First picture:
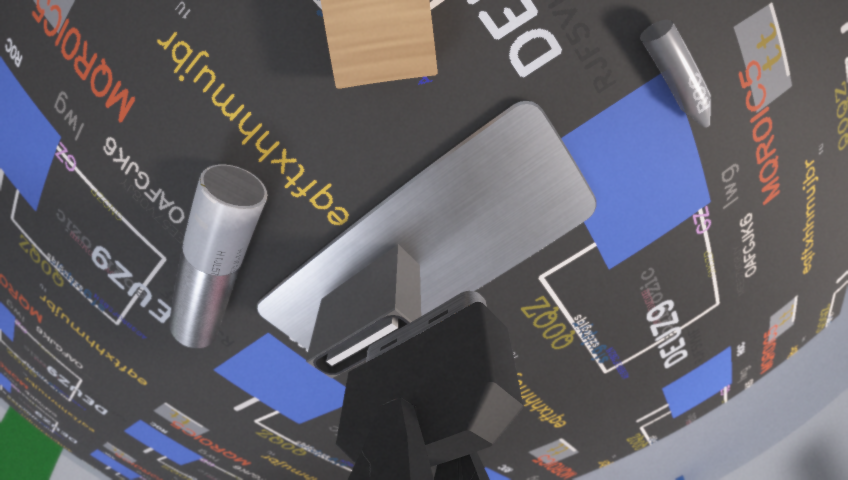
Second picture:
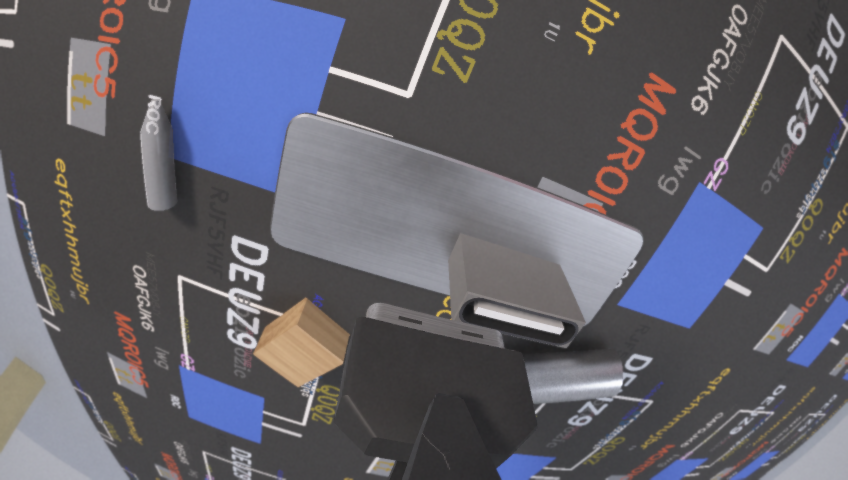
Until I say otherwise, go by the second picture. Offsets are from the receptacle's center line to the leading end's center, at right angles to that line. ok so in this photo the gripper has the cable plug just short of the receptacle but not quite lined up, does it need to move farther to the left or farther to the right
farther to the right
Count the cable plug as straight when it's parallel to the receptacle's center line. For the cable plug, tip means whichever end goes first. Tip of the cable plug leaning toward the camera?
Yes
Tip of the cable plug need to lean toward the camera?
No
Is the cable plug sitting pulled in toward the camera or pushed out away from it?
Pulled in toward the camera, 10.9 mm.
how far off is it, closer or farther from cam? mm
closer, 10.9 mm
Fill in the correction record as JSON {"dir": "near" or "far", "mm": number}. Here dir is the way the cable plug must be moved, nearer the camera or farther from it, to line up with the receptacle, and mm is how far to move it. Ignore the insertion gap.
{"dir": "far", "mm": 10.9}
